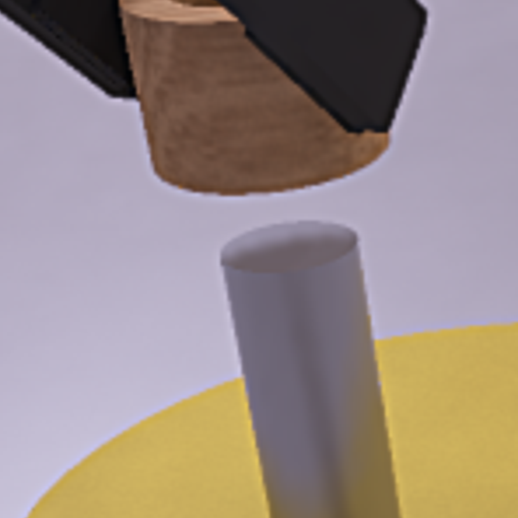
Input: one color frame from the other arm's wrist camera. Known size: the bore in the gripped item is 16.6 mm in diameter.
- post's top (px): (289, 246)
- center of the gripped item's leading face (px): (272, 153)
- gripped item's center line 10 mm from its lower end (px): (257, 65)
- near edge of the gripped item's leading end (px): (279, 193)
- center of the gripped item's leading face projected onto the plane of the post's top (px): (288, 246)
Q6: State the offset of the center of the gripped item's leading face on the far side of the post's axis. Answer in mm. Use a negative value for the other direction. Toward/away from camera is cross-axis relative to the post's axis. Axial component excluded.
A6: 0
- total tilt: 0°
